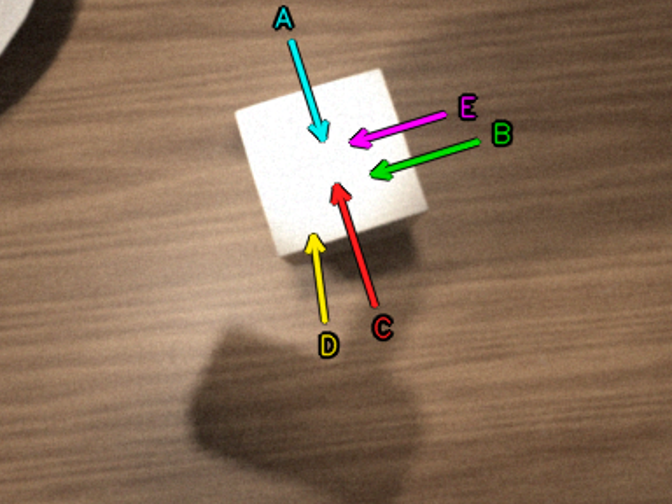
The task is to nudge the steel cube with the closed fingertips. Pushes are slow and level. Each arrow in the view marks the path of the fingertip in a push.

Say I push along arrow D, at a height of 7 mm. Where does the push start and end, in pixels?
From [324, 320] to [313, 236]

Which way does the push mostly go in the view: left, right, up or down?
up

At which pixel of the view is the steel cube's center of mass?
[332, 177]

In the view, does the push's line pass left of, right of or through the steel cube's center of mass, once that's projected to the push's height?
Left of it

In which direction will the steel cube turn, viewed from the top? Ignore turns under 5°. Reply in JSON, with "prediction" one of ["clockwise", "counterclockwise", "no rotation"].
{"prediction": "clockwise"}
